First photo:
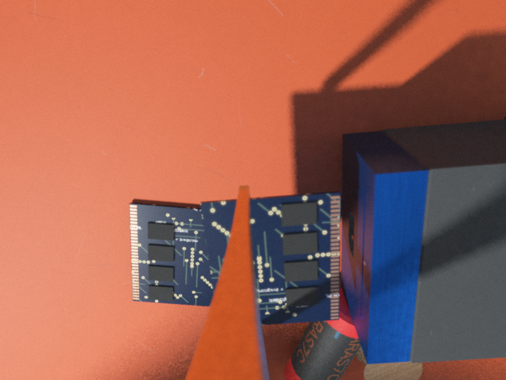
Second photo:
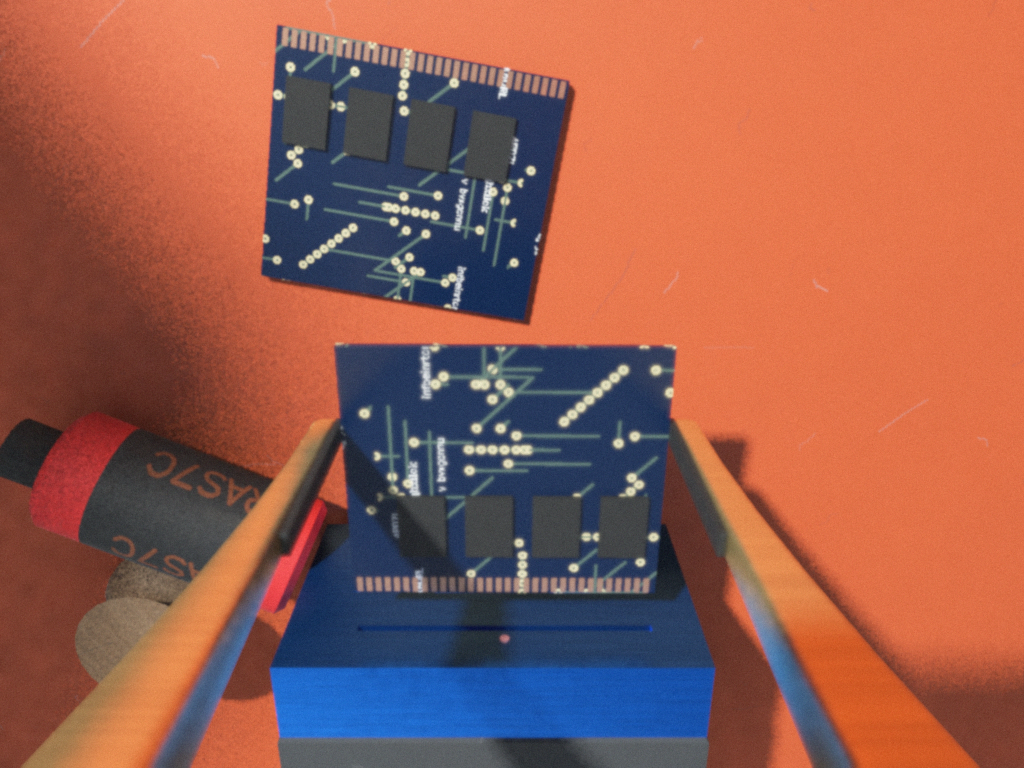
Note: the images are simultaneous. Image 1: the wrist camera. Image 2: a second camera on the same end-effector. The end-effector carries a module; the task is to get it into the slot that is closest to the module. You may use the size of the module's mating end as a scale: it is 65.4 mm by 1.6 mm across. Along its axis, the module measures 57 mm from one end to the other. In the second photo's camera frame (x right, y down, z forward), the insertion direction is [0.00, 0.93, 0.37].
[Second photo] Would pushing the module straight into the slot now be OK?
Yes. It's lined up and straight, so guide it straight in.
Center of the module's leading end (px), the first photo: [339, 260]
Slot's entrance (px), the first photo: [362, 258]
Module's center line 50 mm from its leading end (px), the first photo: [225, 268]
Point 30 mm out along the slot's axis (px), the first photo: [294, 263]
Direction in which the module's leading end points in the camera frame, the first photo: [1.00, -0.08, -0.02]
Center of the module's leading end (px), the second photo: [504, 590]
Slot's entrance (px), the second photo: [504, 628]
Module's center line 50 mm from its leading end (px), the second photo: [505, 379]
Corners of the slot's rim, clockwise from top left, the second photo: [362, 625], [647, 625], [648, 631], [360, 631]
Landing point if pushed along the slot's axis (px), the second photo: [504, 628]
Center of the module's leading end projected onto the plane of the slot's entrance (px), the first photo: [363, 258]
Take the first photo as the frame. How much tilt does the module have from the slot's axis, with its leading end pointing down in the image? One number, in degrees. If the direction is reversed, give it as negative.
0
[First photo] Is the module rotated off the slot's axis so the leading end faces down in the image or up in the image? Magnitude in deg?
0 degrees
